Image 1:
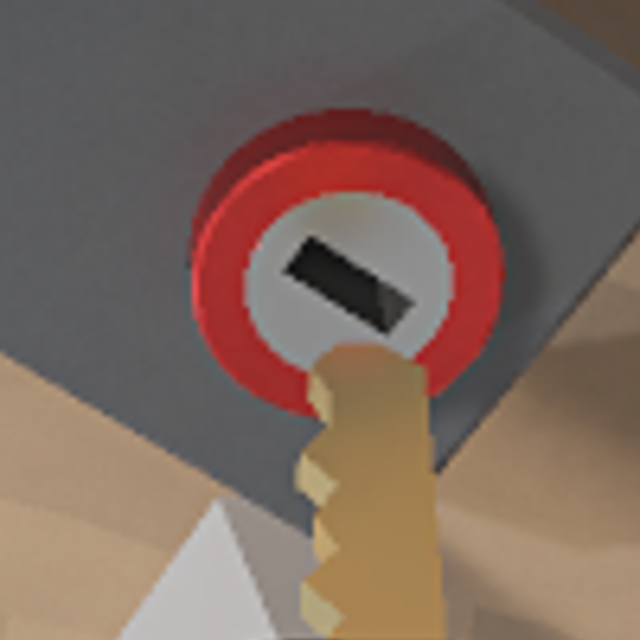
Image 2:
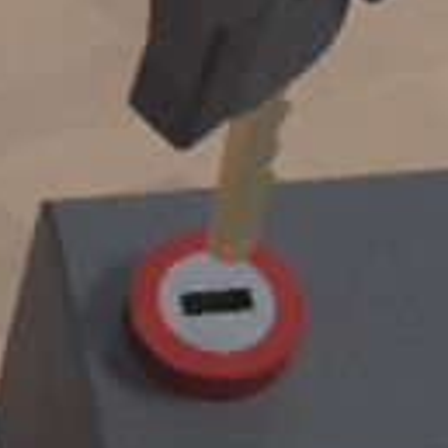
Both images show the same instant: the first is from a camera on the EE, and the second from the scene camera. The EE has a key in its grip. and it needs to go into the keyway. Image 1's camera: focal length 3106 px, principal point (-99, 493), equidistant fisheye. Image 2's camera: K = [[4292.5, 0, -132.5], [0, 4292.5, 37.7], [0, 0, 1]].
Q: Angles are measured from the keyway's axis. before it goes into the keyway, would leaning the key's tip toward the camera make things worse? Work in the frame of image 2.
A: yes

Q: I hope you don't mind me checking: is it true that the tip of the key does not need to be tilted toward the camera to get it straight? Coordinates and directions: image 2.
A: Yes

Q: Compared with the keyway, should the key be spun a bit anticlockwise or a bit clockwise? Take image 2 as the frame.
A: clockwise

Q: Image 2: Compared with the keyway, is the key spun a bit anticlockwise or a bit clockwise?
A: anticlockwise

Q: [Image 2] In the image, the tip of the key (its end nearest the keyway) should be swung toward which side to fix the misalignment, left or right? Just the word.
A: left

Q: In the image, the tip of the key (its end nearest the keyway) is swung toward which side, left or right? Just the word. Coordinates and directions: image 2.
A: right
